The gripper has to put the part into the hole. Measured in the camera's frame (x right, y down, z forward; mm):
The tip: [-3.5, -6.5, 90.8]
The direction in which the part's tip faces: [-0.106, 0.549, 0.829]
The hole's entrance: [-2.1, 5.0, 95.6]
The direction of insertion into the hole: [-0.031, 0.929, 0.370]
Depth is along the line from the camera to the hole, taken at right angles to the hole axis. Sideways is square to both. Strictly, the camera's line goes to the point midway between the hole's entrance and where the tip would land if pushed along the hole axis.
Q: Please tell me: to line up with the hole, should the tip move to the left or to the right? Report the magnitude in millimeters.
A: right, 1.8 mm

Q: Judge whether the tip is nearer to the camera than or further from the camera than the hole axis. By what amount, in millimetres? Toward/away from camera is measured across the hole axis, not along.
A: nearer, 0.2 mm

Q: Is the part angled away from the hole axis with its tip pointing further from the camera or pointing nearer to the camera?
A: further

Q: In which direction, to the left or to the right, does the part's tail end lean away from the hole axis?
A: right
